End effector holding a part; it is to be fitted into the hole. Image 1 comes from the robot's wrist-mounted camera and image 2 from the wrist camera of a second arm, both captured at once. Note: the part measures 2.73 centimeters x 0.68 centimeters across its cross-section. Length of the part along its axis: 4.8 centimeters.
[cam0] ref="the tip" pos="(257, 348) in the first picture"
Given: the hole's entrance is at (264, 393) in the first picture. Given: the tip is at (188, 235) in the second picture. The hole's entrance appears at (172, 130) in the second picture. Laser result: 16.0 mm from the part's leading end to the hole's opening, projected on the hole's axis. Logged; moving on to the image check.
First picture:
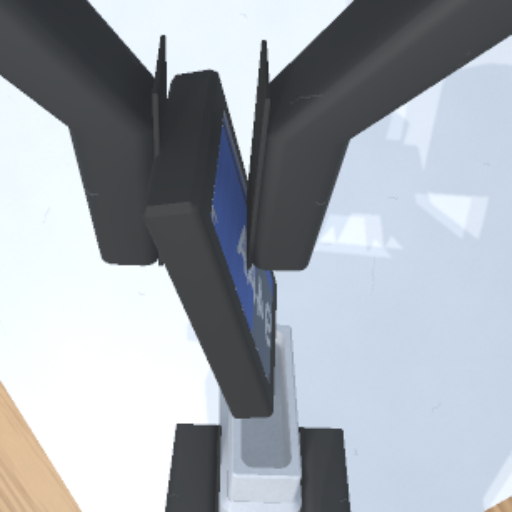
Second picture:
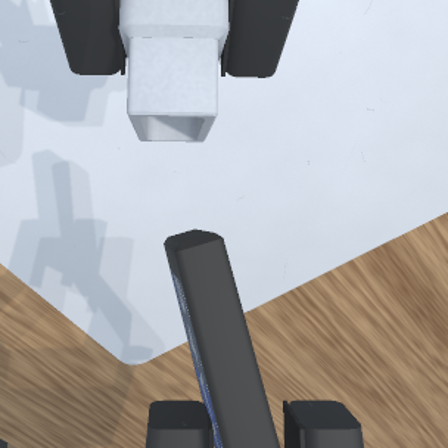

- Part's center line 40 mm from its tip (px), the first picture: (197, 177)
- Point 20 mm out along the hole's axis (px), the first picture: (274, 332)
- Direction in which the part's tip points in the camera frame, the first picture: [0.22, 0.67, 0.71]
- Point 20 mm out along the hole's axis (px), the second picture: (169, 262)
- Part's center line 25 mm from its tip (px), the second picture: (233, 412)
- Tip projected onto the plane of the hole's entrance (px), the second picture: (189, 130)
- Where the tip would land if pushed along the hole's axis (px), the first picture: (250, 395)
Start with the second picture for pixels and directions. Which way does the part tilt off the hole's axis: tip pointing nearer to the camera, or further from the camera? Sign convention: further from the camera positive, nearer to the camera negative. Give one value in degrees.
-1
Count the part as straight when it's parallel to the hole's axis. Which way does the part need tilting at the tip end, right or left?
Right
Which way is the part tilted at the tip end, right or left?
Left
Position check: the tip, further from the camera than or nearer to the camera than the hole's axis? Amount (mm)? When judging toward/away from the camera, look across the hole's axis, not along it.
Nearer, 0.6 mm
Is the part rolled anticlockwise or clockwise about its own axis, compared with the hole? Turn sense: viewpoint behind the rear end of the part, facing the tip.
Clockwise
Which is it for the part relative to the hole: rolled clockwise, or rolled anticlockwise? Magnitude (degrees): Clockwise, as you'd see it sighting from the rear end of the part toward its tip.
Clockwise, 4 degrees
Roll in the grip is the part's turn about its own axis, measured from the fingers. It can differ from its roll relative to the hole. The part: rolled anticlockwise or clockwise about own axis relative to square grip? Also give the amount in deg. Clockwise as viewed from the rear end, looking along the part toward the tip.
Clockwise, 4 degrees
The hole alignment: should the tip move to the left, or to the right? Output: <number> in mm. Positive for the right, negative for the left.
-2.7
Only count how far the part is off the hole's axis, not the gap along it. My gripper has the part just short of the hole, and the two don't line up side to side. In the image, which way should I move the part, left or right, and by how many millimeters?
Left, 2.7 mm
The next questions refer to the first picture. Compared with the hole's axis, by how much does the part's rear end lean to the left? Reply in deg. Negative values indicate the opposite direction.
16
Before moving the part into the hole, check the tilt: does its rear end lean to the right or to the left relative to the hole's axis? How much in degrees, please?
Left, 16 degrees
